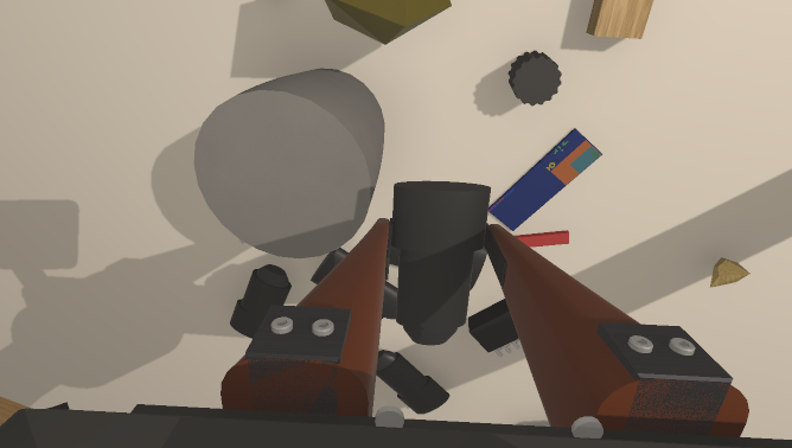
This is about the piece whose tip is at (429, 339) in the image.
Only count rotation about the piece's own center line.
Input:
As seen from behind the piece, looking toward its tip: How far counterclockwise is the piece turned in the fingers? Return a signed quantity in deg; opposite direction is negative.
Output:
5
